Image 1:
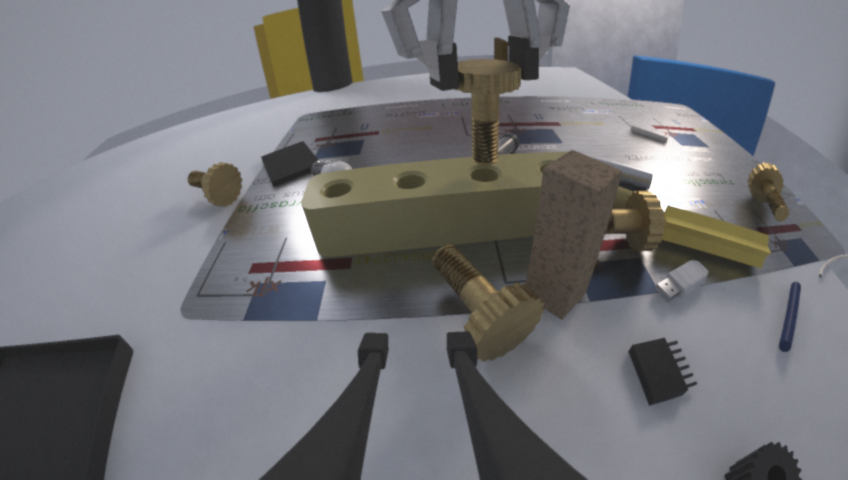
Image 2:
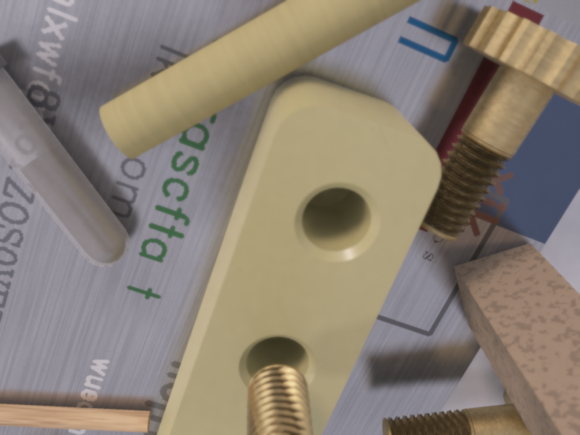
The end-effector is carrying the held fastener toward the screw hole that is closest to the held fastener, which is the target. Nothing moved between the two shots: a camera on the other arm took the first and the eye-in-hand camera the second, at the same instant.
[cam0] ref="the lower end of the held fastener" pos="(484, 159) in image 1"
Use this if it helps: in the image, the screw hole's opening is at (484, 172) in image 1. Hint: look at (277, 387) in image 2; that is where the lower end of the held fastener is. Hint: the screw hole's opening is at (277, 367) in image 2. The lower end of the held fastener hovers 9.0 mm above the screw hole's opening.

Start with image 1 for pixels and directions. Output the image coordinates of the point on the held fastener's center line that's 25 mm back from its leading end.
(485, 121)

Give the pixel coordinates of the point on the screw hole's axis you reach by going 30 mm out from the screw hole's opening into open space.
(485, 127)

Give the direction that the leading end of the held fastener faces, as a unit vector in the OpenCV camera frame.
[0.08, 0.76, 0.65]

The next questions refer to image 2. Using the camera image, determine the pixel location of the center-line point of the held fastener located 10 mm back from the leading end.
(279, 414)

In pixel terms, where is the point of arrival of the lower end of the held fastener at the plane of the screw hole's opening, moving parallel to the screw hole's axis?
(276, 366)

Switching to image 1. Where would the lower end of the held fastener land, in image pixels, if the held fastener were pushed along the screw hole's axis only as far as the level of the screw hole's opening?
(484, 172)

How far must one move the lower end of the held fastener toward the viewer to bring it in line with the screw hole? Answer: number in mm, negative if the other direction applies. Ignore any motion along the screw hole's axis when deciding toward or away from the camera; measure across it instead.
0.4

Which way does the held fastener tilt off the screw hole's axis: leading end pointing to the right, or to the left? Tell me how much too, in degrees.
0.0°
